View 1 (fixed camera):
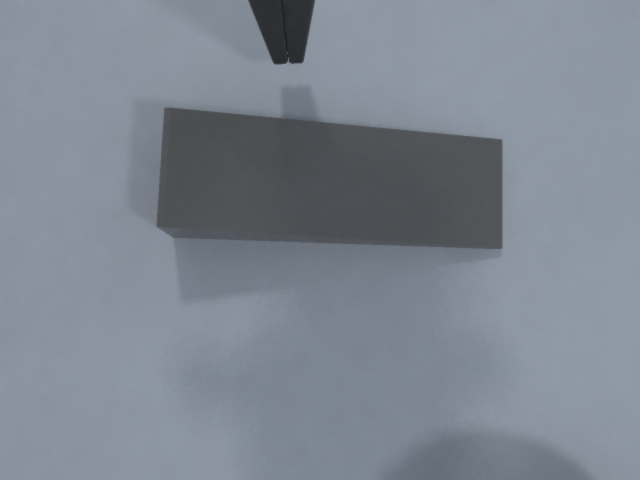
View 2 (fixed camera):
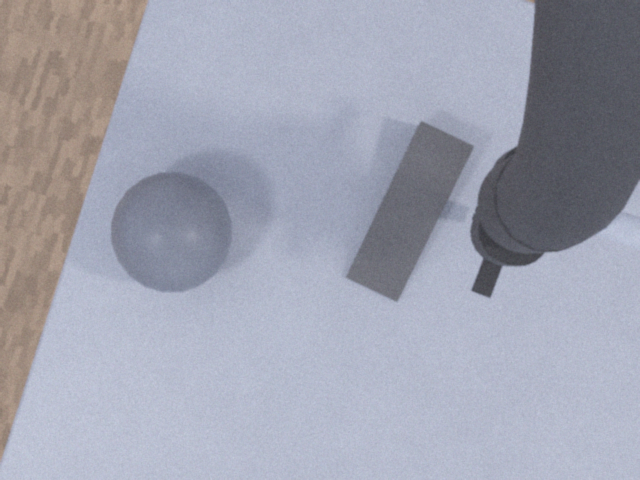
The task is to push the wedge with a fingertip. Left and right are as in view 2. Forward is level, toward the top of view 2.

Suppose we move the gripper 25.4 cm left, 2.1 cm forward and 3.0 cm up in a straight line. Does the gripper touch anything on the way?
Yes
